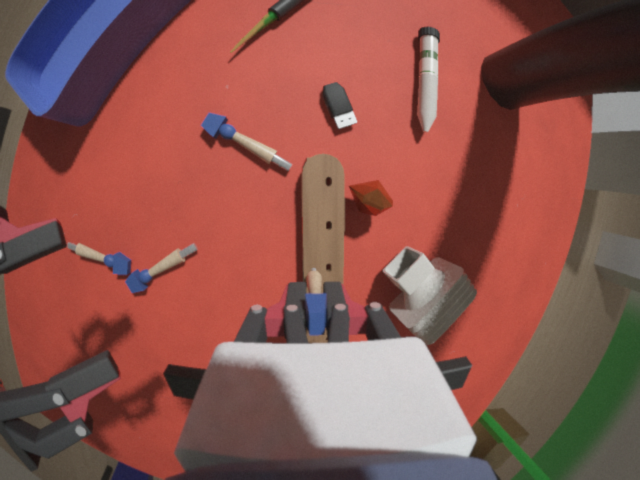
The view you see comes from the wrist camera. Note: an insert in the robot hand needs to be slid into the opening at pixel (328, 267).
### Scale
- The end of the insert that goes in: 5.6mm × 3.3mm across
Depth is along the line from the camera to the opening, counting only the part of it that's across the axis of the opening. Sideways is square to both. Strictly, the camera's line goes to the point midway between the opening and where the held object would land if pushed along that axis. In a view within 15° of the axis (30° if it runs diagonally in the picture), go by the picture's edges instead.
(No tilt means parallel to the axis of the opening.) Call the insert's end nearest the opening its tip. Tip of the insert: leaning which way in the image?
Right

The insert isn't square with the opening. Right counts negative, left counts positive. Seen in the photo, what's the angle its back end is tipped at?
6°

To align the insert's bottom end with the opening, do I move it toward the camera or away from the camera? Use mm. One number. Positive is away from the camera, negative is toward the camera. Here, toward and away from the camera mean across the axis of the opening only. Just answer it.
5.9

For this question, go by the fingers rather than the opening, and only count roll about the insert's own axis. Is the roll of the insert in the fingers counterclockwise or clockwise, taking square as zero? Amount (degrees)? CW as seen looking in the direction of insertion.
Hard to tell from this view: somewhere between 24° clockwise and 7° counterclockwise. I'd look again from closer, or from another side.
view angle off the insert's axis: 18°

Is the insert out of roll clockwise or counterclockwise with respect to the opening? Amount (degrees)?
Hard to tell from this view: somewhere between 18° clockwise and 12° counterclockwise. A closer look or another angle would help.
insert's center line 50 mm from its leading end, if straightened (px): [328, 304]
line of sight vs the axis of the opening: 20°
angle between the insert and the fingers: 6°
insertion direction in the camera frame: [-0.16, -0.18, 0.97]
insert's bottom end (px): [313, 272]
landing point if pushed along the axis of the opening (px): [311, 267]
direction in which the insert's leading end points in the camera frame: [-0.04, -0.19, 0.98]

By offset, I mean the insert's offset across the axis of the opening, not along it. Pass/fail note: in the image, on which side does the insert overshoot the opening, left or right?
Left
